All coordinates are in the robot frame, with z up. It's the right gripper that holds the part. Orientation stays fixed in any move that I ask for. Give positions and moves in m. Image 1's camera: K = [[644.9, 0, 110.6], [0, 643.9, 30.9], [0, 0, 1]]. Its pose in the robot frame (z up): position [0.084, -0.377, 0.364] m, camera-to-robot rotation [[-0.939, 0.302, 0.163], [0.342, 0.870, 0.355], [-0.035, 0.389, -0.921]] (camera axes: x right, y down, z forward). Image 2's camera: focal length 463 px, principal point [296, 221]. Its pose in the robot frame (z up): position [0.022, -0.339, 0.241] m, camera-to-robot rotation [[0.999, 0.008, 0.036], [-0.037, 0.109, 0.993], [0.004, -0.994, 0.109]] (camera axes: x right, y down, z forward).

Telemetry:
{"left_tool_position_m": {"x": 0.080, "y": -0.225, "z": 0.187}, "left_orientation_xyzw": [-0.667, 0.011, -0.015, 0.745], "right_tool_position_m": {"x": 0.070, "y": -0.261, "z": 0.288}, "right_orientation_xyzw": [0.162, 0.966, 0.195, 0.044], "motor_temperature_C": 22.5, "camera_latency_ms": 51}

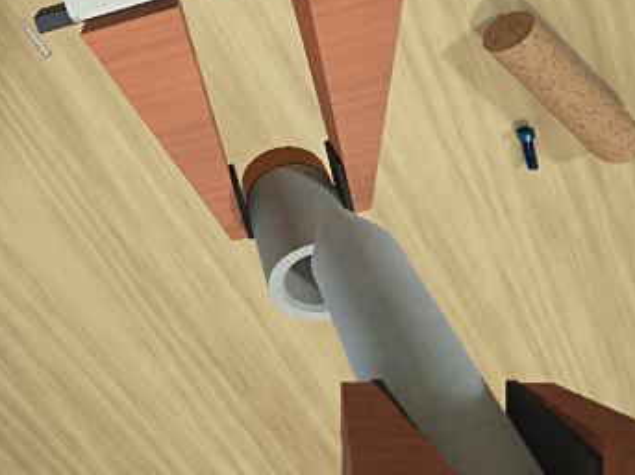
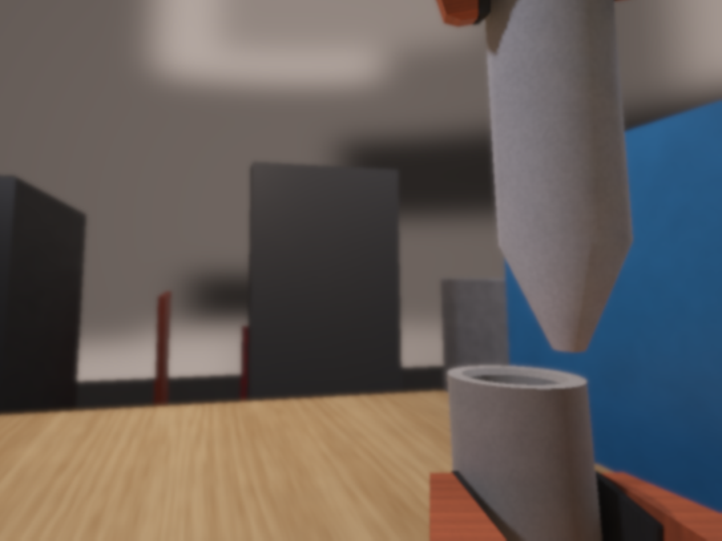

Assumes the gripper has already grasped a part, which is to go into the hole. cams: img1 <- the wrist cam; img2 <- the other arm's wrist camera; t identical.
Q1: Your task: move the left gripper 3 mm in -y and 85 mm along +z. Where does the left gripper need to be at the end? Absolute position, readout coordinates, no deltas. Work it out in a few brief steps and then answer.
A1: Now at {"x": 0.080, "y": -0.225, "z": 0.187}
Move by {"x": 0.000, "y": -0.003, "z": 0.085}
x: 0.080 + 0.000 = 0.080
y: -0.225 - 0.003 = -0.228
z: 0.187 + 0.085 = 0.272
=> {"x": 0.080, "y": -0.228, "z": 0.272}
